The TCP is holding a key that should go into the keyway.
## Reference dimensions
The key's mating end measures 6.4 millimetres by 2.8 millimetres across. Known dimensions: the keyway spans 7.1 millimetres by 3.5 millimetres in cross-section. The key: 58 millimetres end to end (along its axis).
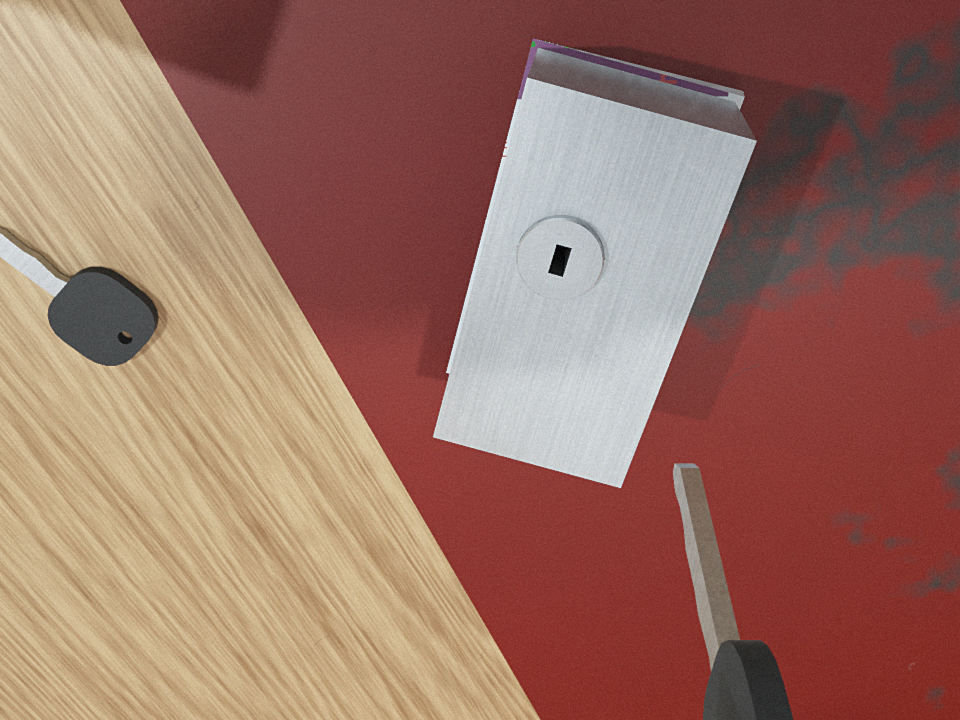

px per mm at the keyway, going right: 4.5
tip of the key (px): [683, 467]

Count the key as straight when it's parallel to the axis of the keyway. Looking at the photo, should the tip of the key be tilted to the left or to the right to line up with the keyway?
To the right.

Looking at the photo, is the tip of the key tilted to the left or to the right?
To the left.
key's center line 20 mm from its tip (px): [708, 581]
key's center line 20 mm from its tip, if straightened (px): [694, 555]
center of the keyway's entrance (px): [559, 260]

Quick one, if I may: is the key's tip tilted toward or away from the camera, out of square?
Toward

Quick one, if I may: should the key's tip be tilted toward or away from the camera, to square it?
Away
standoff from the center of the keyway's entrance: 77.3 mm

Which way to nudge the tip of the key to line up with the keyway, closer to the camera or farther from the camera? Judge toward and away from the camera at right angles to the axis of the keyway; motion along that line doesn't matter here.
closer

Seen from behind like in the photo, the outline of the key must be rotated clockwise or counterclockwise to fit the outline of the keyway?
clockwise

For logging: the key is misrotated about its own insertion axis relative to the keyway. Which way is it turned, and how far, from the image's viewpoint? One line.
counterclockwise 12.9 degrees
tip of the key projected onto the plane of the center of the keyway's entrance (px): [657, 269]
